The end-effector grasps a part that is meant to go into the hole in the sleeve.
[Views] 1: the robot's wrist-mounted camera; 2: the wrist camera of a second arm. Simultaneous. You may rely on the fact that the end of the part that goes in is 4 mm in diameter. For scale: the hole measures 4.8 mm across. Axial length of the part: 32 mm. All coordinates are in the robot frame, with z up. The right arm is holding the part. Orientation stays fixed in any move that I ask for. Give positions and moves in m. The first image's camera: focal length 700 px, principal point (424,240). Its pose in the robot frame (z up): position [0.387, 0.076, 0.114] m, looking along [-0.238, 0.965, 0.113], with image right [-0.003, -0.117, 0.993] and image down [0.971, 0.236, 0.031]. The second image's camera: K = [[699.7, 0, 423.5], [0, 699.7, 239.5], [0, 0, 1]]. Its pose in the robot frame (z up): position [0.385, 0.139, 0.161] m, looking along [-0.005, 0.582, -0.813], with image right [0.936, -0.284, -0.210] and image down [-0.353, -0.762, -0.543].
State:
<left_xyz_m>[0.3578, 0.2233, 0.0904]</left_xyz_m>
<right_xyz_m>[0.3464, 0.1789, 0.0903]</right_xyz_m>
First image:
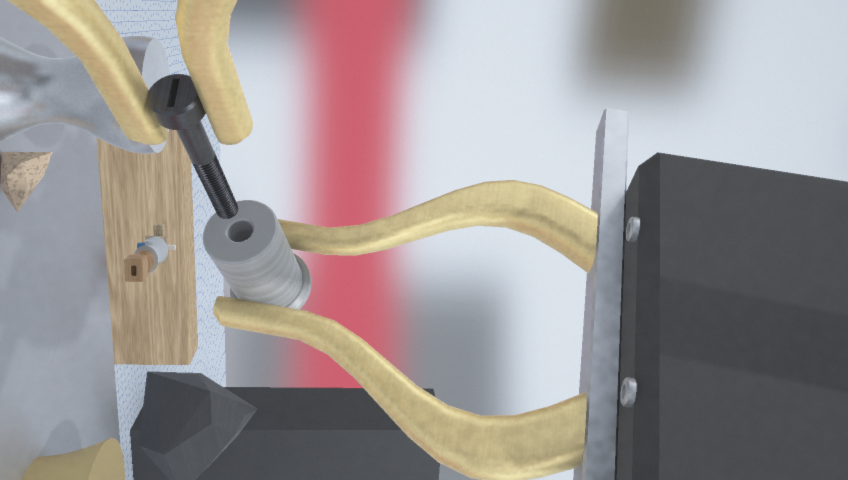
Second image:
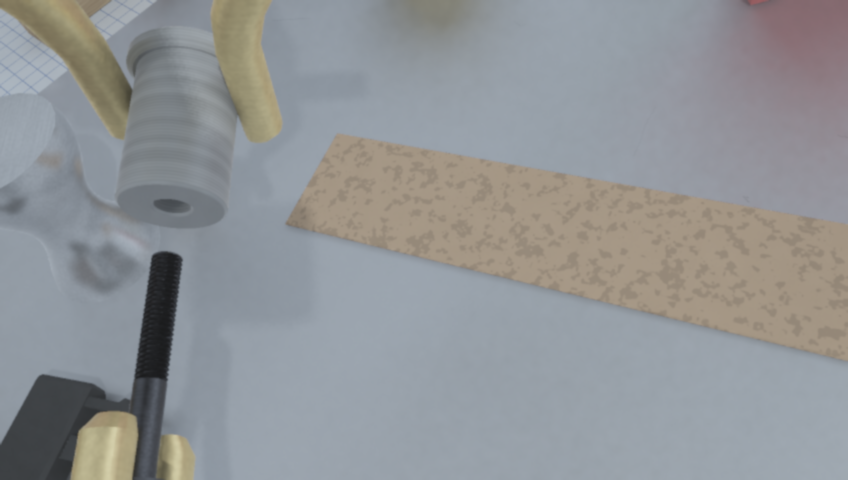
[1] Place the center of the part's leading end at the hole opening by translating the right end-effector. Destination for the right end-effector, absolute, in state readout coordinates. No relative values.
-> [0.3483, 0.1856, 0.0916]
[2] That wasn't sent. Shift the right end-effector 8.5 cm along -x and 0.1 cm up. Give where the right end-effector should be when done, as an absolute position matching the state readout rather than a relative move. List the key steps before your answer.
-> Now at [0.3464, 0.1789, 0.0903]
Move by [-0.0850, 0.0000, 0.0010]
x: 0.3464 - 0.0850 = 0.2614
y: 0.1789 + 0.0000 = 0.1789
z: 0.0903 + 0.0010 = 0.0913
=> [0.2614, 0.1789, 0.0913]
